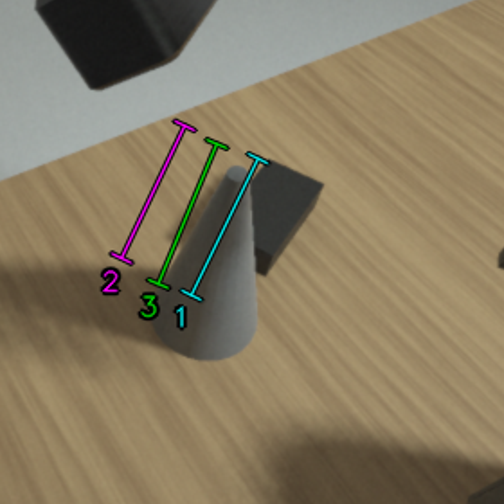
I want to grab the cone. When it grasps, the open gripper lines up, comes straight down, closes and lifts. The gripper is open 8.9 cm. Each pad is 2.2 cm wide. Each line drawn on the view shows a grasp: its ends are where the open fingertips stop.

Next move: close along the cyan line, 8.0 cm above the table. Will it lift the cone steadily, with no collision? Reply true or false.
true
